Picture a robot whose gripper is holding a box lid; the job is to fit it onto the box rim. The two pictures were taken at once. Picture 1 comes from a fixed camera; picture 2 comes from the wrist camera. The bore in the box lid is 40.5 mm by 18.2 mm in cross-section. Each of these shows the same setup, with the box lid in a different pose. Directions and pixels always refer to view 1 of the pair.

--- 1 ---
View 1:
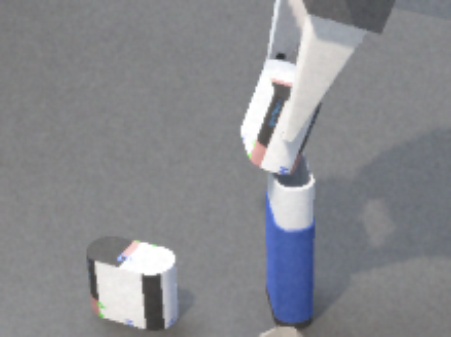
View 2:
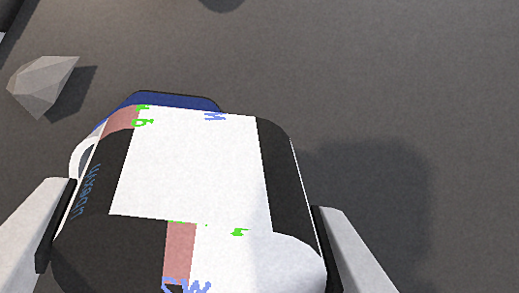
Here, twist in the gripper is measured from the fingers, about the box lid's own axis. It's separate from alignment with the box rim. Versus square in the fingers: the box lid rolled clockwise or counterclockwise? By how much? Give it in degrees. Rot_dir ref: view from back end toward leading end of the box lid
0.0°
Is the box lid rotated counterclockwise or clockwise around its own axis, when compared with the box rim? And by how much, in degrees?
0.0°
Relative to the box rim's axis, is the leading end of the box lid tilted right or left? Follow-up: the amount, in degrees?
left, 19.9°
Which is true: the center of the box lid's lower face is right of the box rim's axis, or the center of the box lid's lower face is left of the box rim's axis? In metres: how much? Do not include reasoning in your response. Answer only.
left, 0.0104 m
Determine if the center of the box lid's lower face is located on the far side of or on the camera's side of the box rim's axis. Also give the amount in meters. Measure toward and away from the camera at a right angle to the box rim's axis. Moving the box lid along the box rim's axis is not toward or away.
far side, 0.0092 m
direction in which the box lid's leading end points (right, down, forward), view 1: [-0.30, 0.76, 0.58]

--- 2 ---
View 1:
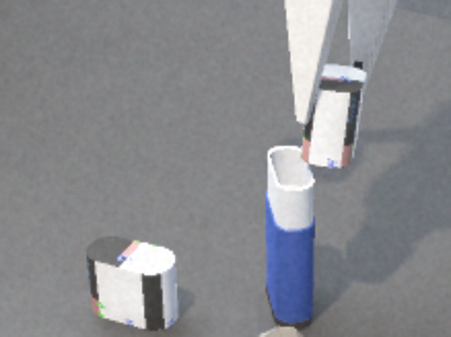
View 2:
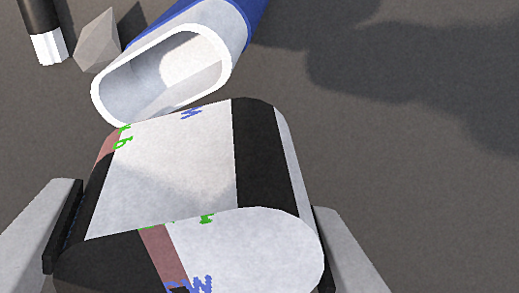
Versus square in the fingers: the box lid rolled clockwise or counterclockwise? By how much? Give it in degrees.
counterclockwise, 23.2°
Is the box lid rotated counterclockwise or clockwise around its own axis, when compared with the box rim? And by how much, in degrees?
clockwise, 17.4°
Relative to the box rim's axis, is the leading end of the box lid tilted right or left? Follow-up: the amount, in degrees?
left, 5.8°
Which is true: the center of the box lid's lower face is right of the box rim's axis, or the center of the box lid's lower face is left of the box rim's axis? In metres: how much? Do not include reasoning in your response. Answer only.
right, 0.0175 m
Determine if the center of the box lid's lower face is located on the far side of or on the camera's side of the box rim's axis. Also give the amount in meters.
far side, 0.0042 m
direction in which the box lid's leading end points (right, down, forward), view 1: [-0.07, 0.87, 0.48]

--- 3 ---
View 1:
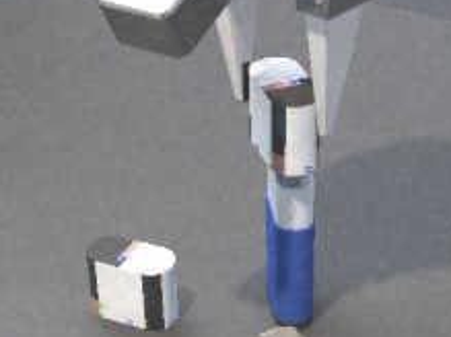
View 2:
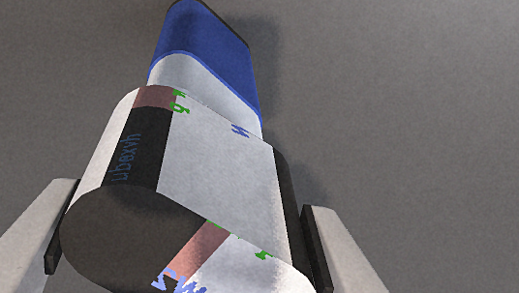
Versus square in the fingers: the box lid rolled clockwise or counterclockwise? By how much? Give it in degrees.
clockwise, 26.9°
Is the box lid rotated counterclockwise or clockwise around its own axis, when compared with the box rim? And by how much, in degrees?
counterclockwise, 11.0°
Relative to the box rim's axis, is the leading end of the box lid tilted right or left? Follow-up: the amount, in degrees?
left, 0.3°
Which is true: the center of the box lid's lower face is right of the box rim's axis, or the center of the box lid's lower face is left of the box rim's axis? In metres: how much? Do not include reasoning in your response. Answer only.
left, 0.0028 m
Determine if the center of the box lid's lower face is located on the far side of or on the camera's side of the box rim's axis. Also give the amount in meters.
camera's side, 0.0047 m
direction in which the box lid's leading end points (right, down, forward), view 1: [0.04, 0.74, 0.67]
